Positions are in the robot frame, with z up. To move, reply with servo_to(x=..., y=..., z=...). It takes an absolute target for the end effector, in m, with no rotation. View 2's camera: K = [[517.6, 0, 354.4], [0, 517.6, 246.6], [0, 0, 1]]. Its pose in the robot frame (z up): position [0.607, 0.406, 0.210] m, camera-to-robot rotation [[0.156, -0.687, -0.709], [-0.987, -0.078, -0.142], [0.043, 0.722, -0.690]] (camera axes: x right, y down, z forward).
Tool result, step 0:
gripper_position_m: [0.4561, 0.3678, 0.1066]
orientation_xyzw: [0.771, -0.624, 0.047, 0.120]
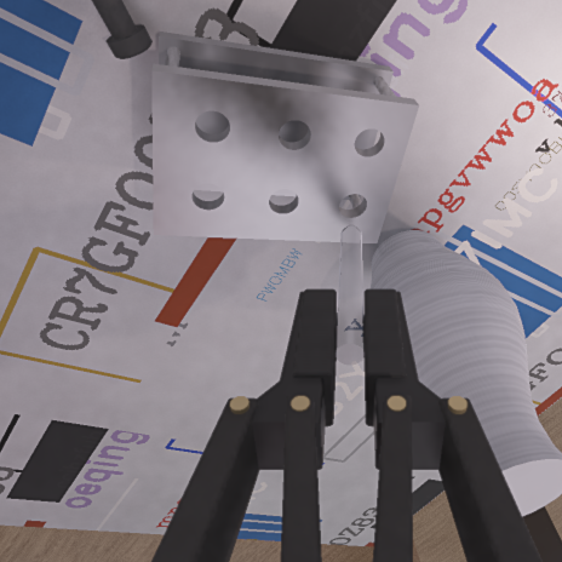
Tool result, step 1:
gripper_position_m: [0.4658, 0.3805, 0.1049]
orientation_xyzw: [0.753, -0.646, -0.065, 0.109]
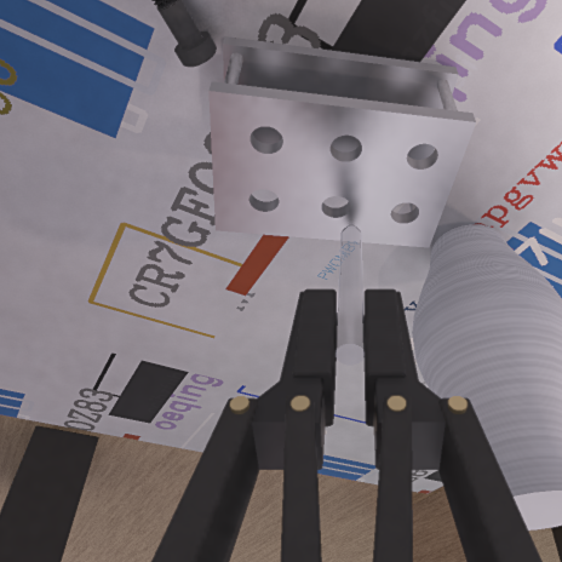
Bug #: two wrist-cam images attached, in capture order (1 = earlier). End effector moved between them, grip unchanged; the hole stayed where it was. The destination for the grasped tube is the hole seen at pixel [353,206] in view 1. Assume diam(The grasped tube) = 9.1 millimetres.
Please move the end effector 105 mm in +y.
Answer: servo_to(x=0.4658, y=0.4855, z=0.1049)
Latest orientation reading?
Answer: [0.753, -0.646, -0.065, 0.109]
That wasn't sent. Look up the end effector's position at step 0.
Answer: [0.4561, 0.3678, 0.1066]
